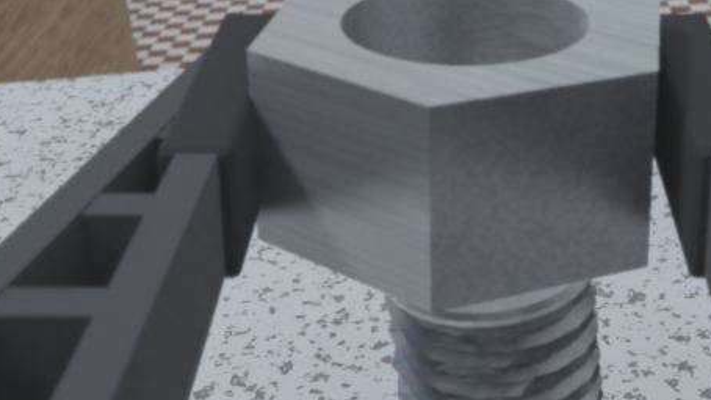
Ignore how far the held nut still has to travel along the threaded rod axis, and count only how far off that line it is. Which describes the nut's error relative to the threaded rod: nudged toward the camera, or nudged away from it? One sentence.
It's nudged toward the camera.
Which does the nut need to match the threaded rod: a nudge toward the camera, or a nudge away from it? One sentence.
It needs a nudge away from the camera.
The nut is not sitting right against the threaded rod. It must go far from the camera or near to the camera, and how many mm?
Far from the camera, by 4 mm.
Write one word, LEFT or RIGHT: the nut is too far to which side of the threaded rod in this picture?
LEFT
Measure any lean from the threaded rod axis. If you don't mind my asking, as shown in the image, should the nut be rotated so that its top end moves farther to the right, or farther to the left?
Its top end should move 5° farther to the left.
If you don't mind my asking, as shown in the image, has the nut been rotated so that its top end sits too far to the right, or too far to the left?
Its top end sits 5° too far to the right.
